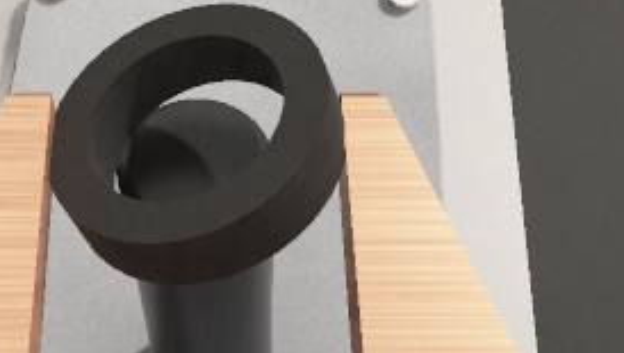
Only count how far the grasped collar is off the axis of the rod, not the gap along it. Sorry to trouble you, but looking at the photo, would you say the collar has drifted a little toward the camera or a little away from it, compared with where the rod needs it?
toward
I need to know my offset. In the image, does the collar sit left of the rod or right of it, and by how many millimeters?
Right of it, 1 mm
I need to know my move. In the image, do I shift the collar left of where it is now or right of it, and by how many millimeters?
Left of it, 1 mm
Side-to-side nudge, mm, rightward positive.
-1 mm
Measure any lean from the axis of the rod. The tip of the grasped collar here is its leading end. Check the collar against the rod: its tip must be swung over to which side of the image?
Left
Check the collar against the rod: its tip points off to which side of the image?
Right
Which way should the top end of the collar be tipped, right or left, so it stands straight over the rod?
It should be tipped right.
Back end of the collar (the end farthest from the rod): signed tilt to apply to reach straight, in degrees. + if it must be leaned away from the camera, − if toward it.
-10°
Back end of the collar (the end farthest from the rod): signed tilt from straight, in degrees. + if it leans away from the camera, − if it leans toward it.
10°
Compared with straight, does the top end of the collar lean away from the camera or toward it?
away
